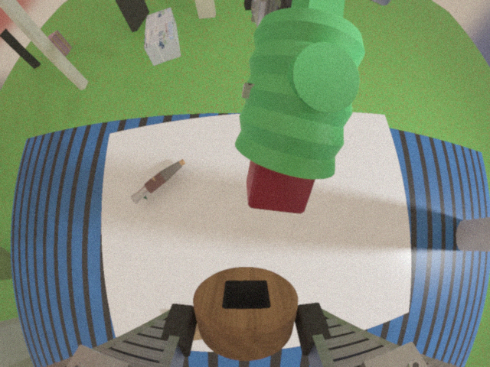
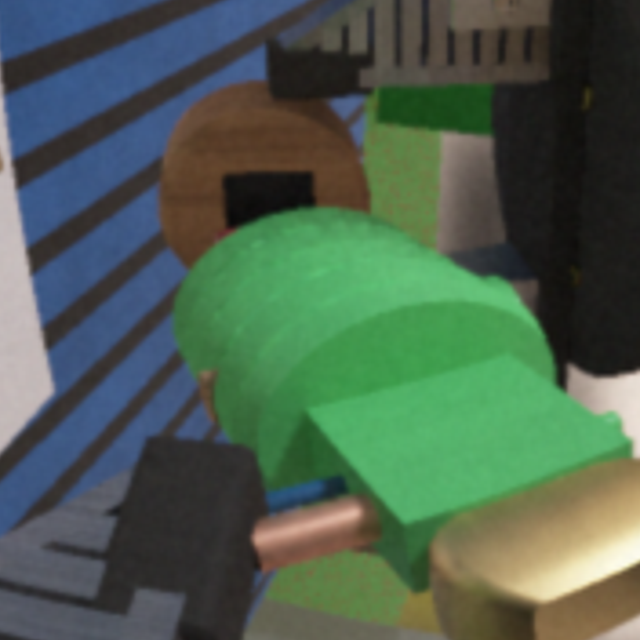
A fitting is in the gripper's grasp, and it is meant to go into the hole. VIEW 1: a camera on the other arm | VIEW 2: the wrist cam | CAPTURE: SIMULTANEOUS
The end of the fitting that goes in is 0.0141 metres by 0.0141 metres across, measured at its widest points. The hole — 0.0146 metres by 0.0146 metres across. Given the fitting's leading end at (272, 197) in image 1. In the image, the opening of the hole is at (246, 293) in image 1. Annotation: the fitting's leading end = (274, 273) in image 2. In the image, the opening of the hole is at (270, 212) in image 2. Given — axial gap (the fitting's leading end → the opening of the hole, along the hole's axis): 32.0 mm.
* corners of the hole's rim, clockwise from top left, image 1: (225, 280), (266, 279), (271, 308), (221, 308)
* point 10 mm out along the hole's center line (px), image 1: (246, 268)
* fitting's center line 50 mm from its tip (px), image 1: (313, 4)
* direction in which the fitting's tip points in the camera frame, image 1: [-0.17, 0.89, 0.43]
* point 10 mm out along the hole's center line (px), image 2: (272, 242)
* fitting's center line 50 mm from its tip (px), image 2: (458, 455)
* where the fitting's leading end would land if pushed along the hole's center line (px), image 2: (266, 172)
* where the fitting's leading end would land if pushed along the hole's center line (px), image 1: (268, 292)
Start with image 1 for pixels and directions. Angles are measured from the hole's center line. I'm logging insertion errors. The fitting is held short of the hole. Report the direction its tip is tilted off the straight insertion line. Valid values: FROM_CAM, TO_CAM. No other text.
FROM_CAM
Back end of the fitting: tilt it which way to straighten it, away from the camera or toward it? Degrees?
Away from the camera, 14°
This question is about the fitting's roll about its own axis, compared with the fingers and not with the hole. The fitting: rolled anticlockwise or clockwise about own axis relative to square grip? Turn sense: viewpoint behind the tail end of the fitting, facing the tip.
anticlockwise
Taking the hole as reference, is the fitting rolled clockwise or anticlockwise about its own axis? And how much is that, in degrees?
anticlockwise, 2°
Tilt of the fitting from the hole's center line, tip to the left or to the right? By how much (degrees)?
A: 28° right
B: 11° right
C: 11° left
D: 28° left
C
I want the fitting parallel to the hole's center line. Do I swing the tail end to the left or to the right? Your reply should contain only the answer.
left
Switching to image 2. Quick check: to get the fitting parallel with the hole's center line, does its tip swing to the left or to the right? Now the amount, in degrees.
right, 15°
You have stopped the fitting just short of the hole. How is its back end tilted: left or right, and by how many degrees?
Right, 15°
